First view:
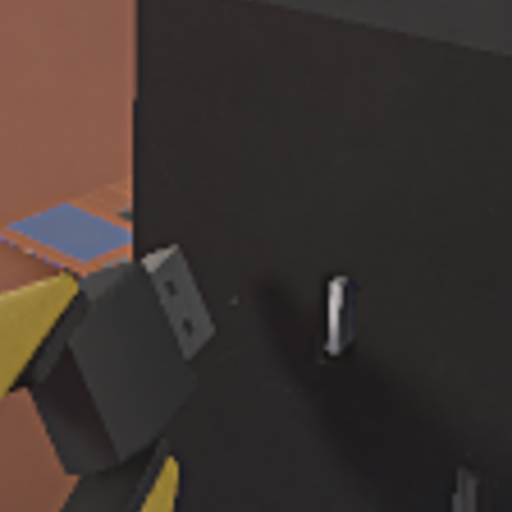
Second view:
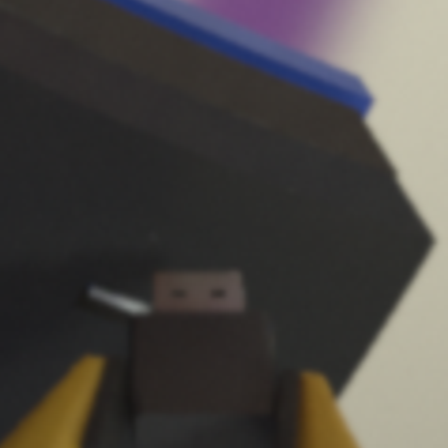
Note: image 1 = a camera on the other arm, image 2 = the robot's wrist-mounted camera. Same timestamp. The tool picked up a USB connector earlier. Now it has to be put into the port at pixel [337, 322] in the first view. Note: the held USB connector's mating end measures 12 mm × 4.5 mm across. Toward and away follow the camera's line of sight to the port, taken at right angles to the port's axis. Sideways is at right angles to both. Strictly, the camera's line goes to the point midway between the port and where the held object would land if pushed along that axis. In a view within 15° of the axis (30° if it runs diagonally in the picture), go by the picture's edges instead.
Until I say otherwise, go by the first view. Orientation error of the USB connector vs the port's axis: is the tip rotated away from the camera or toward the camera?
Away
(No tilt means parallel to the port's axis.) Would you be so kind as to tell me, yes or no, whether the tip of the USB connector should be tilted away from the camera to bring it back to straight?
No
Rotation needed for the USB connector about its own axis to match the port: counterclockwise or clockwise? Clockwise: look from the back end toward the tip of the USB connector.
Clockwise
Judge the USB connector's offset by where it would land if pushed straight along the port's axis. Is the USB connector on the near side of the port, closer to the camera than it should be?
No
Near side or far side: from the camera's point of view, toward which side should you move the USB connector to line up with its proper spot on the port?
Near side
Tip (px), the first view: [182, 292]
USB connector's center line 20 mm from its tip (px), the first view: [115, 360]
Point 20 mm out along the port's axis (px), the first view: [261, 387]
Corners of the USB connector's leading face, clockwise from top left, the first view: [149, 253], [179, 244], [216, 332], [186, 339]
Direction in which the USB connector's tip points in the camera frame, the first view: [0.41, -0.36, 0.83]
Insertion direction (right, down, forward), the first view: [0.52, -0.34, 0.78]
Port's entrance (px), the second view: [117, 308]
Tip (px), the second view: [197, 283]
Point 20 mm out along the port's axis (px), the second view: [118, 378]
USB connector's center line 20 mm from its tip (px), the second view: [202, 370]
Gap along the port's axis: 12.1 mm
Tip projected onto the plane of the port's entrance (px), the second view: [191, 245]
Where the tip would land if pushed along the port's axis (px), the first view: [230, 256]
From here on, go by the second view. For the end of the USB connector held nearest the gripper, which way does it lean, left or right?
left
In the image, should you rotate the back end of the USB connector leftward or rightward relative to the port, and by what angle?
Rightward, 3°
